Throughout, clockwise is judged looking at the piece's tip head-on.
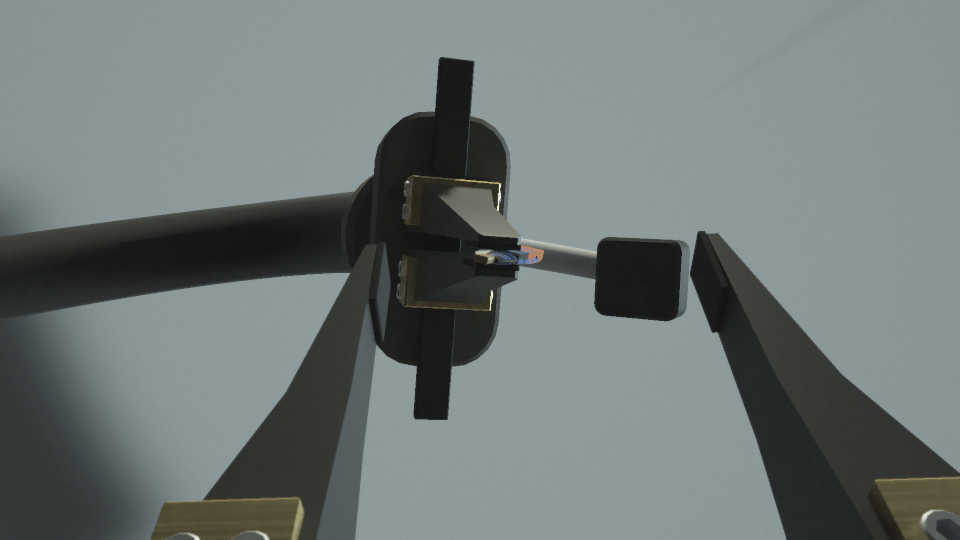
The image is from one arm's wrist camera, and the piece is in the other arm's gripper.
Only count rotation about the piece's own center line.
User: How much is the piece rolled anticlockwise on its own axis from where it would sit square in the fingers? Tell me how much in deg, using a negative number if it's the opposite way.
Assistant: -8
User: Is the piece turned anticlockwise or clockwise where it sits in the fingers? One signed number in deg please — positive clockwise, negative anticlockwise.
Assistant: 8
